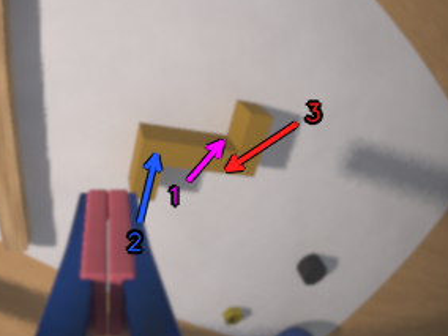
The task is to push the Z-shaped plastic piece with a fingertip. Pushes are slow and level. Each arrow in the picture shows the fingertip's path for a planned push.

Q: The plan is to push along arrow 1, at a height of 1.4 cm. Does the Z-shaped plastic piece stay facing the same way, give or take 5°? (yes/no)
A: no
